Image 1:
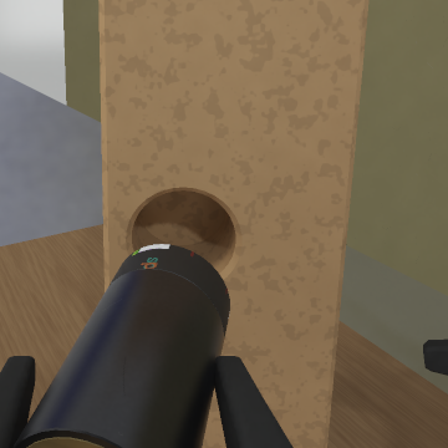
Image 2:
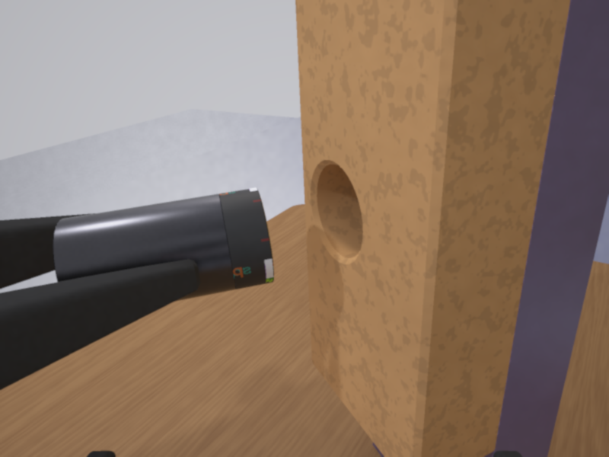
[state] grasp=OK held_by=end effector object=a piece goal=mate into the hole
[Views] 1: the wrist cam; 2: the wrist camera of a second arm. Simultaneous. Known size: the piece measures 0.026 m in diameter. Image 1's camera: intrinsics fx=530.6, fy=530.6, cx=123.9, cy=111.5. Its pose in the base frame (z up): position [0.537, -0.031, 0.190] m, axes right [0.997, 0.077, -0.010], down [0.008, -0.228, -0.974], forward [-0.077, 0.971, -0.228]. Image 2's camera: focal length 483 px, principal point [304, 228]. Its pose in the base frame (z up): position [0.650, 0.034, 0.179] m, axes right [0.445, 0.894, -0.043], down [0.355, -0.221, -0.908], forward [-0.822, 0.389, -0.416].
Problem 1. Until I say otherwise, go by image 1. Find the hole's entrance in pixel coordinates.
[183, 241]

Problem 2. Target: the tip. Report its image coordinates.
[171, 296]

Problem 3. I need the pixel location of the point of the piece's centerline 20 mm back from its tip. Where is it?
[147, 358]

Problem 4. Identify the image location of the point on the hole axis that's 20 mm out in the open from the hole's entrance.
[185, 284]

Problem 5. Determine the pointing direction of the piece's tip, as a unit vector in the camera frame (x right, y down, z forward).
[0.31, -0.26, 0.91]

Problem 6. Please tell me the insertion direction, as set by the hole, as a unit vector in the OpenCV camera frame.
[0.09, -0.23, 0.97]

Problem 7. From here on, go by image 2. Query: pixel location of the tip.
[265, 234]

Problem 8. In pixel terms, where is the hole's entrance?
[334, 212]

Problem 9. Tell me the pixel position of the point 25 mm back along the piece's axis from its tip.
[171, 251]

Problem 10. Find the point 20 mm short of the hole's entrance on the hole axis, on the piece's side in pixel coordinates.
[268, 228]

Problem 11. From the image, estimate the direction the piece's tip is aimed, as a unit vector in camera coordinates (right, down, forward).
[0.97, -0.17, 0.17]

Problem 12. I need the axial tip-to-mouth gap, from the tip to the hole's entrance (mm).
19.8

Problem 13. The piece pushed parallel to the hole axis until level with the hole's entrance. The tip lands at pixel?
[329, 219]

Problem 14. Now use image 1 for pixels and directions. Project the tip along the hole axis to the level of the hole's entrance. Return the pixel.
[171, 252]

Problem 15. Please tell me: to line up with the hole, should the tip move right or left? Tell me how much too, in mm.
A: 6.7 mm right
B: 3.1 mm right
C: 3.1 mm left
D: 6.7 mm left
B

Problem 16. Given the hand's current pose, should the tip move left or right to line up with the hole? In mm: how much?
3.1 mm right

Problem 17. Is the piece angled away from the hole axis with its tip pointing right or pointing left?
Right

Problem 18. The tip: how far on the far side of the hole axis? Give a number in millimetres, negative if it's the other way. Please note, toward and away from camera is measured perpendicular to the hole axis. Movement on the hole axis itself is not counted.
3.1

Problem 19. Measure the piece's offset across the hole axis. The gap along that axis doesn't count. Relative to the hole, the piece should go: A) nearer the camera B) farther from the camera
A
